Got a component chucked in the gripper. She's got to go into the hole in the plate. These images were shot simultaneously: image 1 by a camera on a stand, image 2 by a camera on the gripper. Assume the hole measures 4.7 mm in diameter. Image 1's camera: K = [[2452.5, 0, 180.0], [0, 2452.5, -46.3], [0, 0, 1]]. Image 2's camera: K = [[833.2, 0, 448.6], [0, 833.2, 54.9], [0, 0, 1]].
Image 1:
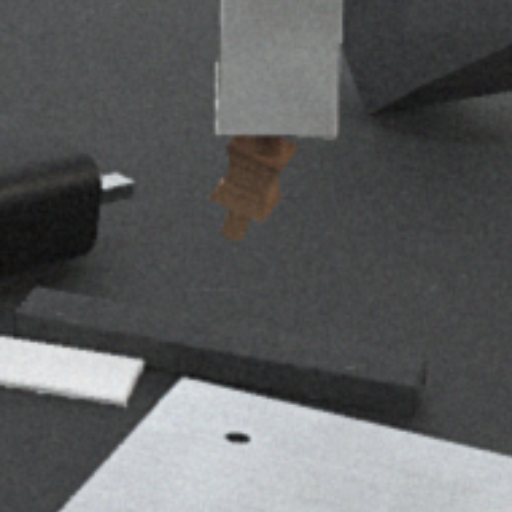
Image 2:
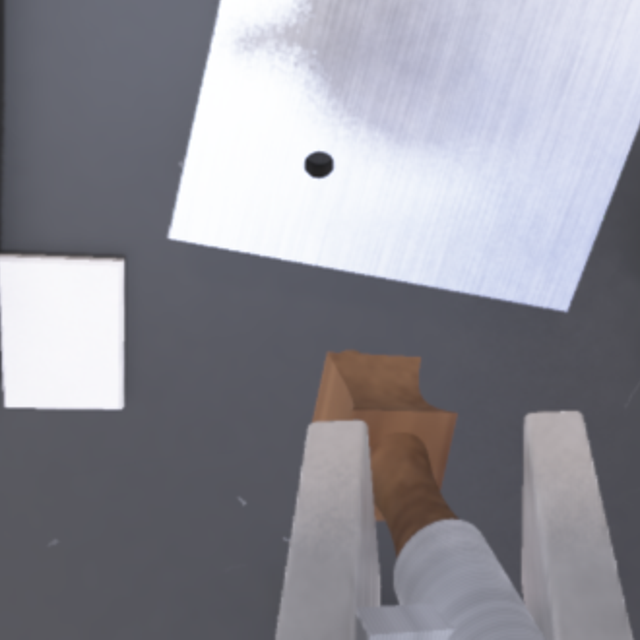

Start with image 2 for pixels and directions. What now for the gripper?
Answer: Swing the component's rear end 12° left and 12° away from the camera, pivoting on its tip. Move the component 4.4 mm left and 4.9 mm toward the camera. Then slide it straight in.
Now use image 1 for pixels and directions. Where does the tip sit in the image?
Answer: (232, 233)
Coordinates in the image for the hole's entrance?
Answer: (237, 437)
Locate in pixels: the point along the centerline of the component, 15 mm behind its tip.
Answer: (256, 165)
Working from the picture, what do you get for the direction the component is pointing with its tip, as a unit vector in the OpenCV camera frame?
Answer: [-0.27, 0.85, 0.46]
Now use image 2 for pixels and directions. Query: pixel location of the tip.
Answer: (347, 366)
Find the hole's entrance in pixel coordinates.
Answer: (319, 164)
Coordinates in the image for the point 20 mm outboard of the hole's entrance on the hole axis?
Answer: (314, 231)
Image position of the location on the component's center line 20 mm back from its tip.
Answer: (396, 472)
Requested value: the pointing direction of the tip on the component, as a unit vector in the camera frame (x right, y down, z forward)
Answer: [-0.34, -0.12, 0.93]
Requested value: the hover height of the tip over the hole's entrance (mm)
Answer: 40.8 mm
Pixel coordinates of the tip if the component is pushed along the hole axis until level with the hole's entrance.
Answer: (346, 193)
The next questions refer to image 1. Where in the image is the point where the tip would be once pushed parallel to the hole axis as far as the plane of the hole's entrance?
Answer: (208, 444)
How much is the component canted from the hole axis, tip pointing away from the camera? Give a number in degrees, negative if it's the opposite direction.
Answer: 13
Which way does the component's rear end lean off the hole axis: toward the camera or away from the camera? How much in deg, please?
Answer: toward, 13°
